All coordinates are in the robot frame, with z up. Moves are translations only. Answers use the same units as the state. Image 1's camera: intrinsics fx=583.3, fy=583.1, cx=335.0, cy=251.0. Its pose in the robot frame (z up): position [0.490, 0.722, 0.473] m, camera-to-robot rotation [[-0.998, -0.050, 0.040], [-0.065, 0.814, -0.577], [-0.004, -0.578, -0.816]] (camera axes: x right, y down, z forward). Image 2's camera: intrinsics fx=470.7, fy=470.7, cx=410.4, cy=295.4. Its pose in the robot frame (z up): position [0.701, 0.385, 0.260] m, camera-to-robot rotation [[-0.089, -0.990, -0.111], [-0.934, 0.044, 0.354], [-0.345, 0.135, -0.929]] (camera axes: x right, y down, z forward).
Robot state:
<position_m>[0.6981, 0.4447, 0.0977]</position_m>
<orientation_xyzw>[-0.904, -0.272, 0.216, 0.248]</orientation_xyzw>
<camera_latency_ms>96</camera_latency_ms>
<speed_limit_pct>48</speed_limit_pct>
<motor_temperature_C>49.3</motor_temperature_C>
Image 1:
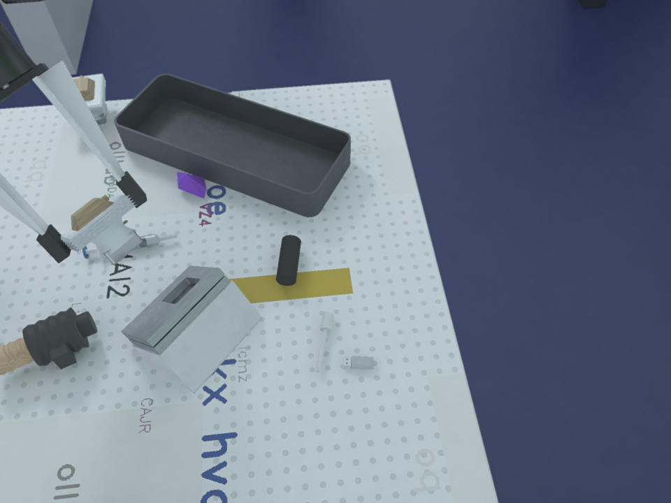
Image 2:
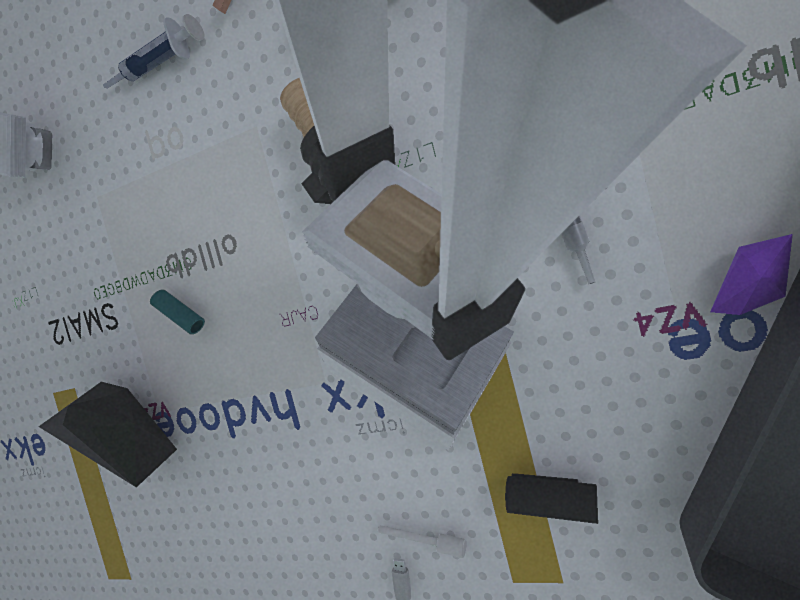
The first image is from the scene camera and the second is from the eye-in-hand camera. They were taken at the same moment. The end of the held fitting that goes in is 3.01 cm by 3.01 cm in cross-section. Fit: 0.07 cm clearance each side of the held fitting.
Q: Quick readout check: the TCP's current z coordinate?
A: 0.0977 m
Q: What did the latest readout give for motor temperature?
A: 49.3 C
